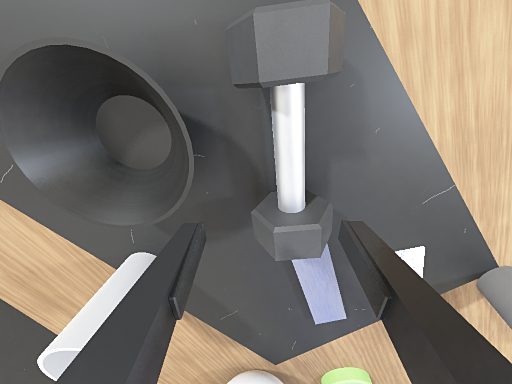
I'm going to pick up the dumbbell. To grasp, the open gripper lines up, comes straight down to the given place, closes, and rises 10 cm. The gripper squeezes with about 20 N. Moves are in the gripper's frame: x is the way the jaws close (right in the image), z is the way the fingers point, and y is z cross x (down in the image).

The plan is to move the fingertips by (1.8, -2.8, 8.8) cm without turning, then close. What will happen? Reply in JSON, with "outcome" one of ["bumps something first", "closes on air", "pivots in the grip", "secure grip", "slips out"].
{"outcome": "pivots in the grip"}

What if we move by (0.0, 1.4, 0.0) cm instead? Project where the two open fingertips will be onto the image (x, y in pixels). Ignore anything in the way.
(209, 252) and (335, 251)

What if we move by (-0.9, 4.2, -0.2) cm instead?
(198, 292) and (312, 291)

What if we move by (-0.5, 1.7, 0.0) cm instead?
(199, 256) and (323, 255)

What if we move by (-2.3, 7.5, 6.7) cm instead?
(206, 249) and (276, 249)

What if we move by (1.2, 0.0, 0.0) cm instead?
(231, 230) and (365, 228)

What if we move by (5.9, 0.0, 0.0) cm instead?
(328, 229) and (465, 227)

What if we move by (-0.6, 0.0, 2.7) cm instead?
(205, 201) and (314, 200)
